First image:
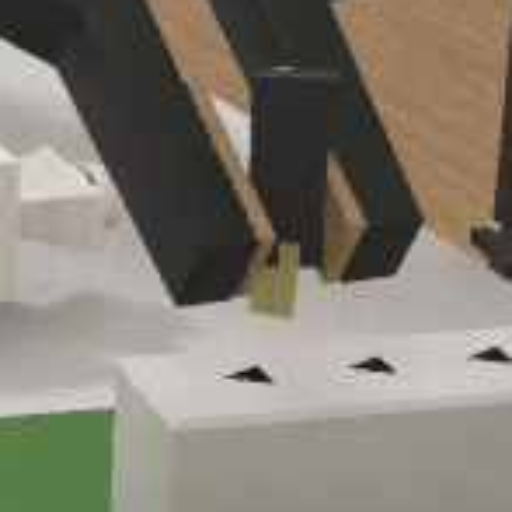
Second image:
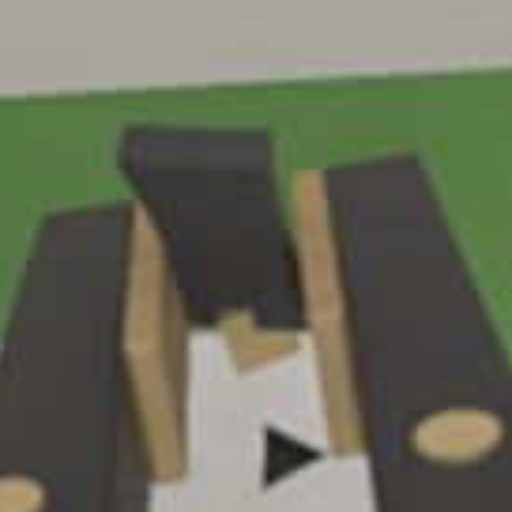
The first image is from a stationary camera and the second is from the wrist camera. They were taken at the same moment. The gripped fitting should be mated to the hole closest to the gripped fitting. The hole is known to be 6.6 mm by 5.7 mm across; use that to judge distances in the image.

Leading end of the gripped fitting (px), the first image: (274, 311)
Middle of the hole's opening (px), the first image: (252, 375)
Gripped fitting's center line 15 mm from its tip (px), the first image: (285, 192)
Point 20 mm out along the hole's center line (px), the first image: (260, 221)
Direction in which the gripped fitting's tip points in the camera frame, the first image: [-0.07, 0.90, 0.43]
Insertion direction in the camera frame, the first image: [-0.04, 0.90, 0.44]
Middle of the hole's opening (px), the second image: (285, 455)
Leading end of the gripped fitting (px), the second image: (264, 348)
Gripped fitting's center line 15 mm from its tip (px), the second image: (231, 254)
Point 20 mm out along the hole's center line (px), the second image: (252, 345)
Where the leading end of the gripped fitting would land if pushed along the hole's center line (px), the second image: (279, 403)
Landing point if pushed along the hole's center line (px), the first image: (270, 389)

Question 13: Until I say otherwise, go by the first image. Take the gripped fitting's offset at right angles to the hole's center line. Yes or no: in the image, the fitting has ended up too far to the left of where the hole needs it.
No

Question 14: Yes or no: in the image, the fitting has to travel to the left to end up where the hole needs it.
Yes

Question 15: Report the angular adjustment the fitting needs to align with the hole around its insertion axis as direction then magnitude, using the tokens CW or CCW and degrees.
CCW 7

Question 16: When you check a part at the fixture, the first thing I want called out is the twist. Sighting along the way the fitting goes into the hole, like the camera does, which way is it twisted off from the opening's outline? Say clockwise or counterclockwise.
clockwise

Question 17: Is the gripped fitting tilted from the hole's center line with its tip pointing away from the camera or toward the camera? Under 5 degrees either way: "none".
none

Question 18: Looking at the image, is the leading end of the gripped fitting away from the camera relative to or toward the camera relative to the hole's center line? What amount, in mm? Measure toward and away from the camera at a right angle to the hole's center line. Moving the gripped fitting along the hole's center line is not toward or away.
4.5 mm toward

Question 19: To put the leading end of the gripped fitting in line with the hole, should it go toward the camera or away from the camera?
Away

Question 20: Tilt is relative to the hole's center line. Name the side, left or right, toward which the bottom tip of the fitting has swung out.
left

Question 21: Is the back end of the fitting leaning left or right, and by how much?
Right, 2°
